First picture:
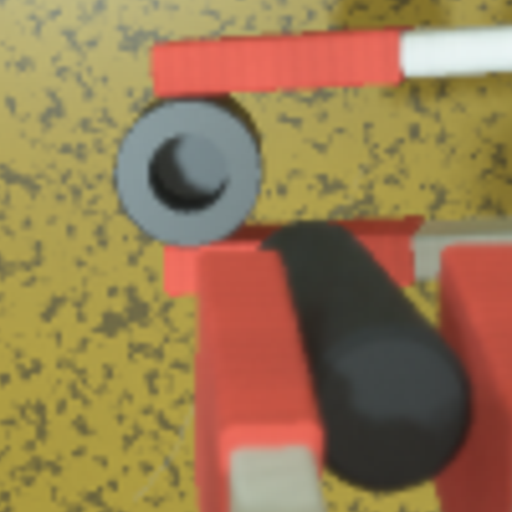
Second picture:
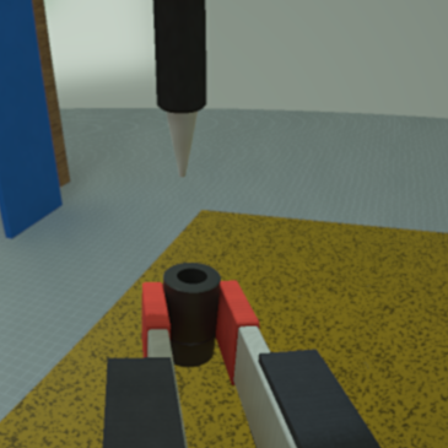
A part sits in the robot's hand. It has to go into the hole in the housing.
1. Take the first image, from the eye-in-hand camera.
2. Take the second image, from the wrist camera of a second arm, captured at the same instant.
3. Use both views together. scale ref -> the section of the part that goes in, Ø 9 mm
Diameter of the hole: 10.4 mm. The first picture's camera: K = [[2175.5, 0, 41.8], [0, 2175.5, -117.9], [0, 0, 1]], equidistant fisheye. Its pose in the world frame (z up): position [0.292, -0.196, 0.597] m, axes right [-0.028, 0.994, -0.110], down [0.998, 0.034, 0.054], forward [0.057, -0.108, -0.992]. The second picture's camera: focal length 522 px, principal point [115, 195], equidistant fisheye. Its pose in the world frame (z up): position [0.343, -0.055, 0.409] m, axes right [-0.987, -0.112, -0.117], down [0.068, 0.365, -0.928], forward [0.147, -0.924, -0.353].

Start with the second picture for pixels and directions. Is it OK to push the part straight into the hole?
Not yet. Tilt the part's rear end 5° farther from the camera, pivoting on its tip. Move the part 4.0 mm right and 12.9 mm farther from the camera. Then slide it straight in.
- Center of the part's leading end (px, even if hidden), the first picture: [291, 251]
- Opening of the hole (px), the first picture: [188, 173]
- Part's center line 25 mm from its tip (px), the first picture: [315, 291]
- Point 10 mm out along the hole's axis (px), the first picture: [185, 181]
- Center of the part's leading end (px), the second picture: [182, 175]
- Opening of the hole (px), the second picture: [192, 275]
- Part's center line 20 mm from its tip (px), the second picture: [181, 107]
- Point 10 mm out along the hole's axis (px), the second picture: [193, 249]
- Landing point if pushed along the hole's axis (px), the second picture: [178, 296]
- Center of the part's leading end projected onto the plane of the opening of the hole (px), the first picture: [285, 211]

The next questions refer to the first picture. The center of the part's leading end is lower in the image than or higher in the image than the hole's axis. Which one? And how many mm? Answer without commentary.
4.9 mm lower

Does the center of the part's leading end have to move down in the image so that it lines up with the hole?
No

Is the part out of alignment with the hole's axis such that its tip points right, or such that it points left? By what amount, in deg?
5° left

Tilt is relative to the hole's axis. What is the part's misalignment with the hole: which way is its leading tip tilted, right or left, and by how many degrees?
Left, 5 degrees
